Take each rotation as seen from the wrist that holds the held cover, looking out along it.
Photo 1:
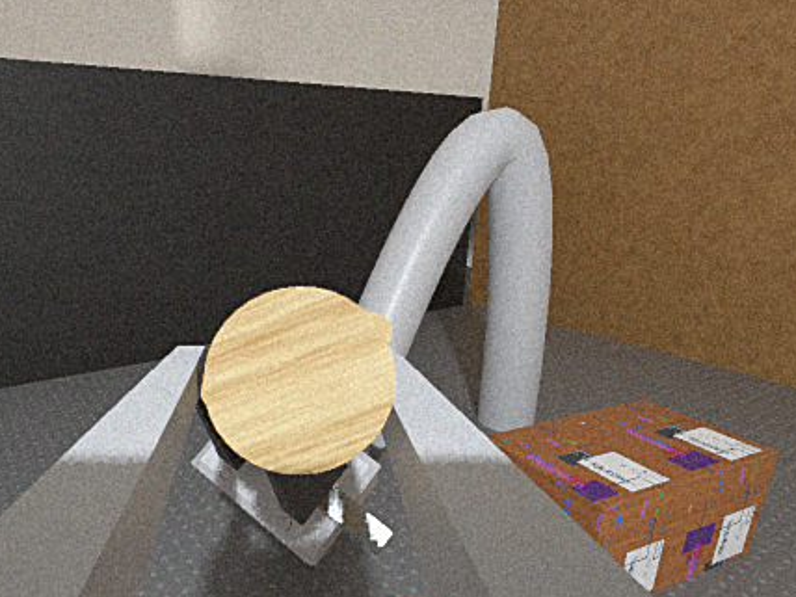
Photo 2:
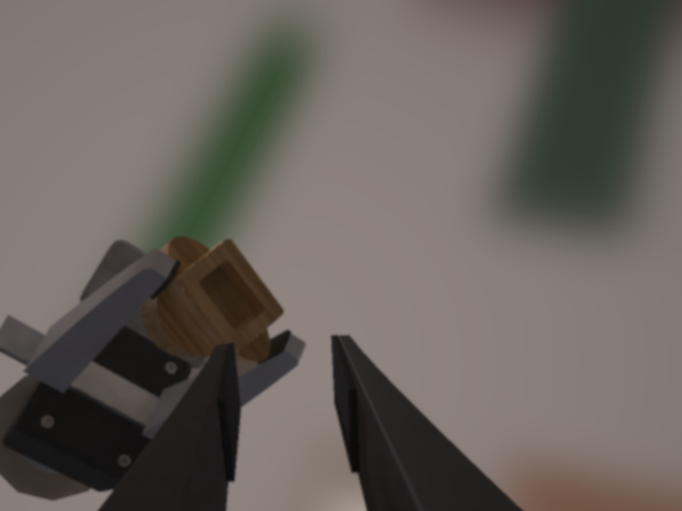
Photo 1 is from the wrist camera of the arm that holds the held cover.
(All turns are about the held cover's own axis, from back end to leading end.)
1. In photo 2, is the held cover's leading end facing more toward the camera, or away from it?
toward

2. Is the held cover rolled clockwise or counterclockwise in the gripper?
counterclockwise
